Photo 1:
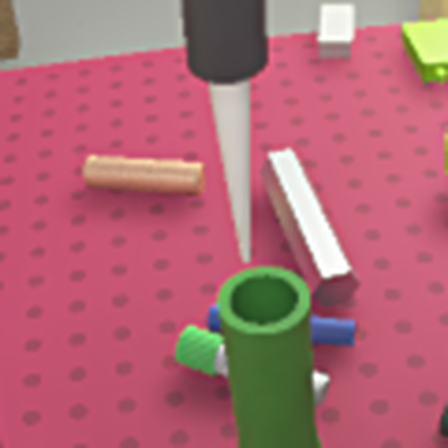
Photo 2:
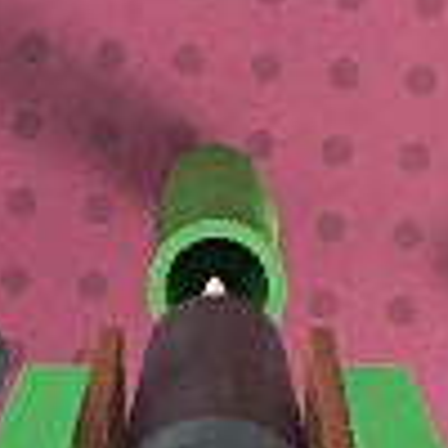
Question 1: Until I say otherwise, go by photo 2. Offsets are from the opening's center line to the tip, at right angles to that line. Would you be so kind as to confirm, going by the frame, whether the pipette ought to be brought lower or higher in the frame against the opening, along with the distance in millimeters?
Lower, 2.5 mm
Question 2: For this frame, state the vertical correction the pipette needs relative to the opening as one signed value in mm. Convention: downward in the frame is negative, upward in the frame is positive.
-2.5 mm
